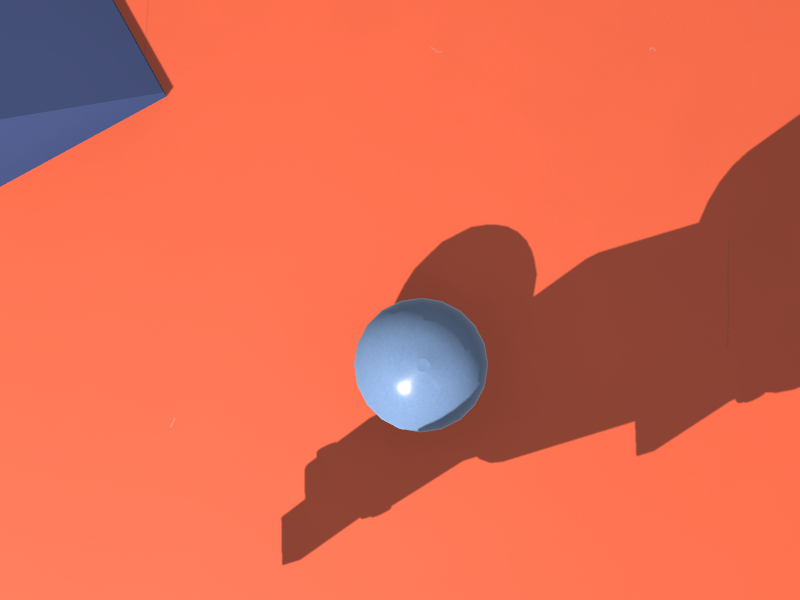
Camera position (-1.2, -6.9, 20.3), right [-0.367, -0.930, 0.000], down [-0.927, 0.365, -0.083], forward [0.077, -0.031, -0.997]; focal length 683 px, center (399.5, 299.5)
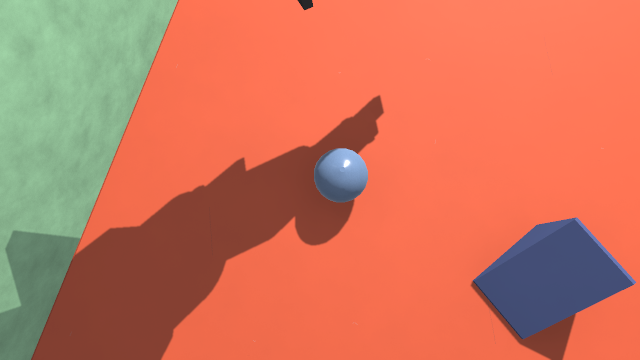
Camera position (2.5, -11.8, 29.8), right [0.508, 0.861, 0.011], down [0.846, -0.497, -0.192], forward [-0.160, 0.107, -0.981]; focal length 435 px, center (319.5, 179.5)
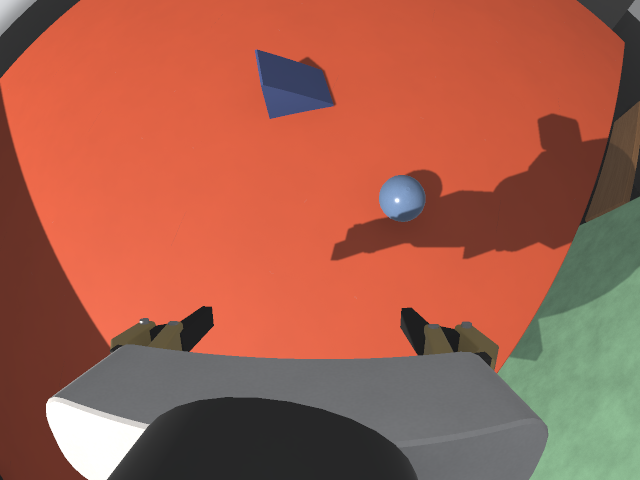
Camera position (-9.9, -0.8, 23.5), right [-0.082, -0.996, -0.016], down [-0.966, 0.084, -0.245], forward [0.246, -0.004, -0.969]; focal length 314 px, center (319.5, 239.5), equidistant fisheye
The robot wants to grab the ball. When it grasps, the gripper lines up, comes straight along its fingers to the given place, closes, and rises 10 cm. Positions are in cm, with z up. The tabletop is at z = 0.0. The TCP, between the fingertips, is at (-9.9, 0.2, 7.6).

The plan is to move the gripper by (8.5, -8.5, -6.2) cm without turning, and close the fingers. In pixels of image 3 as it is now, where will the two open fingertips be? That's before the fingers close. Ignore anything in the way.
(349, 194) and (467, 197)

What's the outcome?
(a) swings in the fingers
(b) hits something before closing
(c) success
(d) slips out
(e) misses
c
